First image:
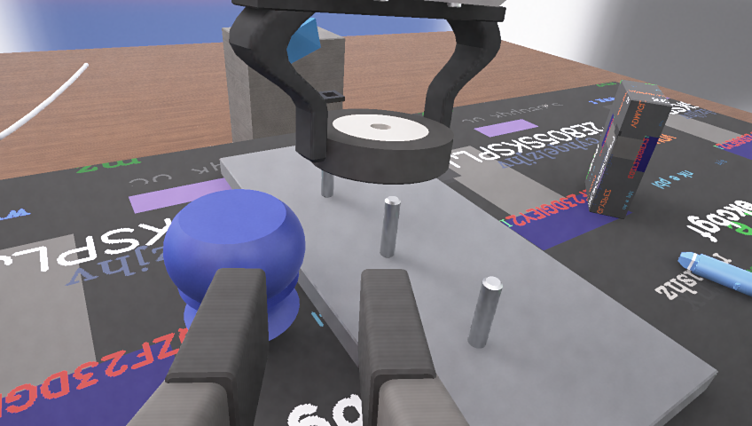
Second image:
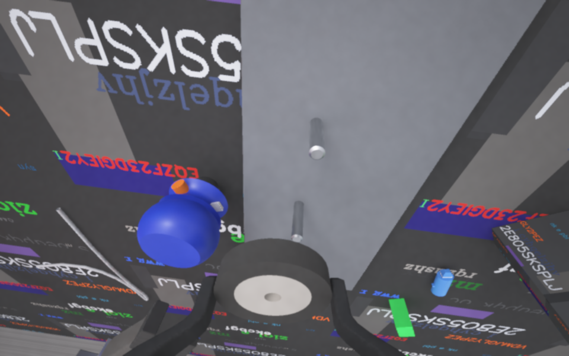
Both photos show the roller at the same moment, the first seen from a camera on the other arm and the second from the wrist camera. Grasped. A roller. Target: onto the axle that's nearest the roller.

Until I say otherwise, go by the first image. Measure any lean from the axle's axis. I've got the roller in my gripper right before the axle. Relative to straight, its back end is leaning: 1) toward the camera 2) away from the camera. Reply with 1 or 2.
2
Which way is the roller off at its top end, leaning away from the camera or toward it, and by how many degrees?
Away from the camera, 6°
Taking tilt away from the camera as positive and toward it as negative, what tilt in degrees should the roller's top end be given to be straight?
-6°
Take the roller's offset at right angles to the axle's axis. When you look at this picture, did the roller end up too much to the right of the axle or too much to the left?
left
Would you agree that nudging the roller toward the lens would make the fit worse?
Yes
